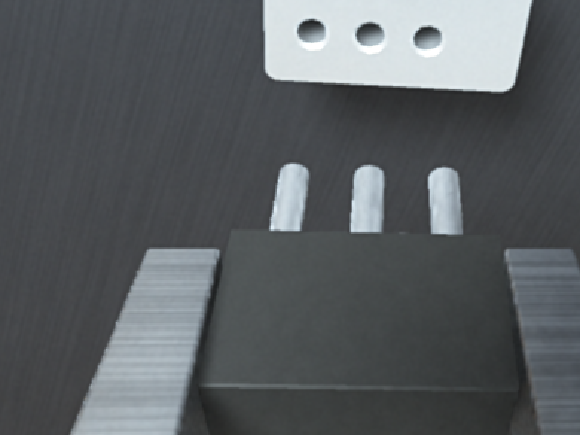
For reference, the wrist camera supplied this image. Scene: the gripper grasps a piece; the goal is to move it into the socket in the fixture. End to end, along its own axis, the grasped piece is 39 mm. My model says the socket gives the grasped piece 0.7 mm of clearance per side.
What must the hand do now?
Tilt the piece's rear end 4 deg nearer to the camera, pivoting on its leading end. Twist it 3 deg clockwise, as seen from its rear end. Then push it straight in.
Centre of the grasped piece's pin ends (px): (369, 176)
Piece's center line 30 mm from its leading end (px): (361, 347)
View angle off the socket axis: 33 deg
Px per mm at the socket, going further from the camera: 4.1
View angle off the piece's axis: 47 deg
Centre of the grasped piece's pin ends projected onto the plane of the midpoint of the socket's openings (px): (370, 38)
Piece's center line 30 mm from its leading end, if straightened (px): (368, 339)
